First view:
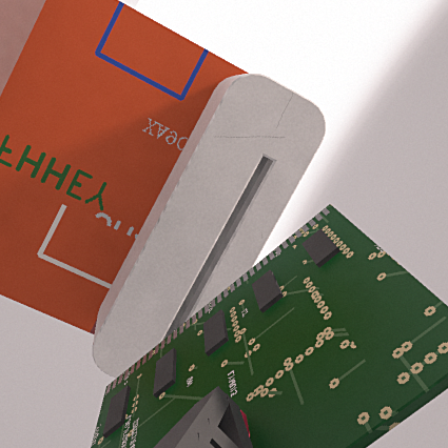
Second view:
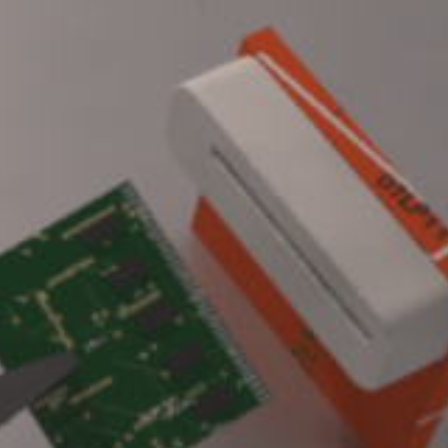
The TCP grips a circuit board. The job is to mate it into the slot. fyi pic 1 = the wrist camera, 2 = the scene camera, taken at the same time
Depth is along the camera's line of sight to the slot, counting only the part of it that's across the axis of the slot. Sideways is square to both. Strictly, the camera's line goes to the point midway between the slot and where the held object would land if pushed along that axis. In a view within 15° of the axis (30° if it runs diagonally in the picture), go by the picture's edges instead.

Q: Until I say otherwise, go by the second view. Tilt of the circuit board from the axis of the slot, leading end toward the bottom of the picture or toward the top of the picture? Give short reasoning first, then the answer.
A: Leading end at (199, 288)
30 mm back along its center line: (110, 340)
If it were straight, that would be at (107, 330)
The difference has a component of 10.7 px toward the bottom of the picture
At about 3.7 px/mm, that's 10.7 / 3.7 = 2.9 mm
Its tail end leans asin(2.9 / 30) = 6° that way, so its leading end points toward the top of the picture
Answer: up
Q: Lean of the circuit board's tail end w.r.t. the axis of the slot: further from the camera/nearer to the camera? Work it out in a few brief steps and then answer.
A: If it were straight, the circuit board would be seen about 65° from end-on
It's seen about 67° from end-on
Its tail end leans 67 - 65 = 2° further from the camera, so its leading end points nearer to the camera
Answer: further
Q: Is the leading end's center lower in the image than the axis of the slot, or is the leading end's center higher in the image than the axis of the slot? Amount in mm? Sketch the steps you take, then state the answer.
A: Leading end at (199, 288), slot at (287, 242)
Gap along the axis ≈ 28.4 mm
Pushed straight in, it lands at (284, 248)
Its miss has a component of 4.6 px toward the bottom of the picture
Scale that way ≈ 3.63 px/mm
Offset = 4.6 / 3.63 = 1.3 mm
Answer: lower, 1.3 mm
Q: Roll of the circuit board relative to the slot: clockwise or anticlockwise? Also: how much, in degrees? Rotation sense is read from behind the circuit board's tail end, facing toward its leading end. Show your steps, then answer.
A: Across its leading end, its midline runs from (131, 184) to (269, 393)
Matched to the slot, that would run from (123, 203) to (279, 377)
So it's rolled about 20° clockwise
Answer: clockwise, 20 degrees
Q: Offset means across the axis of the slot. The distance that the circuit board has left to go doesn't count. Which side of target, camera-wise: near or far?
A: Far.
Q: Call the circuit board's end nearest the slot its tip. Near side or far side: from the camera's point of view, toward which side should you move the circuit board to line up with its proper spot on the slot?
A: Near side
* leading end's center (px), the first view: (216, 300)
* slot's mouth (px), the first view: (210, 265)
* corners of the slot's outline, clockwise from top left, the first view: (263, 155), (273, 161), (159, 369), (149, 365)
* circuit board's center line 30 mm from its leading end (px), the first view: (226, 375)
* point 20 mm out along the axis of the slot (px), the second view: (227, 269)
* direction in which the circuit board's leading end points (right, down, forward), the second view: [0.85, -0.48, 0.22]
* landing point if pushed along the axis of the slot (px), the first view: (200, 260)
